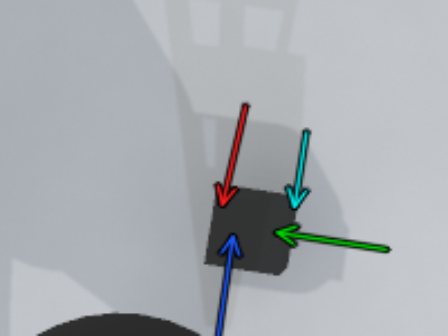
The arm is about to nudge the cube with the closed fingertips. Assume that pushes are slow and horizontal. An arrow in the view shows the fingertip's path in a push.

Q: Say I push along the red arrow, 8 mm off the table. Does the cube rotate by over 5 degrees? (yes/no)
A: yes

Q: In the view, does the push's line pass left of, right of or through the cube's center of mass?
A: Left of it

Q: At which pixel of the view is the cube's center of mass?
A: [253, 229]

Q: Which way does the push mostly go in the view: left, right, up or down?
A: down

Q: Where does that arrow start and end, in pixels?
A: From [245, 105] to [222, 204]
